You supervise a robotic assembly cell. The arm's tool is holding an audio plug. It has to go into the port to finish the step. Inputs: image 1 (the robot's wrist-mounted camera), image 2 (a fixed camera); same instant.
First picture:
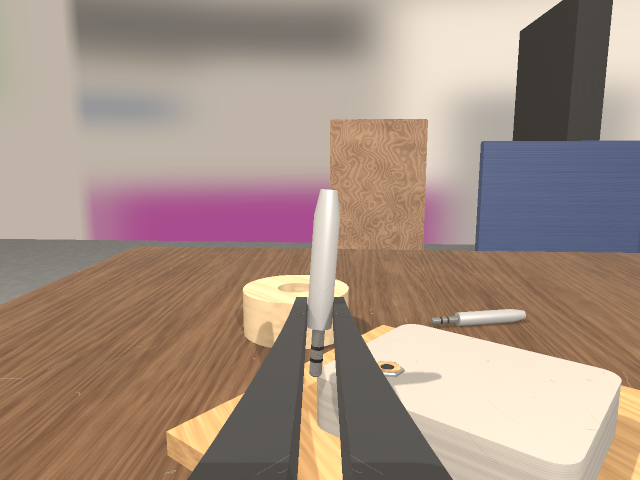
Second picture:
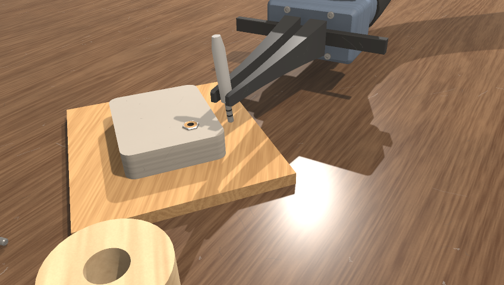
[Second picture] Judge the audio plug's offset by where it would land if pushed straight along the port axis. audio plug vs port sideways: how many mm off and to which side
23 mm, right
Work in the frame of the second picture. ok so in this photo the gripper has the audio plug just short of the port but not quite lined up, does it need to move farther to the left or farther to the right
farther to the left
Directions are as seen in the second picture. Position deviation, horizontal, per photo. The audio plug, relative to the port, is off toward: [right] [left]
Right
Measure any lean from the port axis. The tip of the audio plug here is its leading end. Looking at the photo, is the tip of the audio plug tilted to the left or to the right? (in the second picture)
To the right.
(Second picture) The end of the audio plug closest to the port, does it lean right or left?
It leans right.
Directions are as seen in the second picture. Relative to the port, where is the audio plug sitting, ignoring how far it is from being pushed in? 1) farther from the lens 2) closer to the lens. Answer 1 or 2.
2
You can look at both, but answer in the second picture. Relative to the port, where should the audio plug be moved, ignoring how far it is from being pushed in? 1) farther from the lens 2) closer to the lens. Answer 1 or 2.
1
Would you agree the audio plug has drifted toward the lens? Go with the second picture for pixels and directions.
Yes
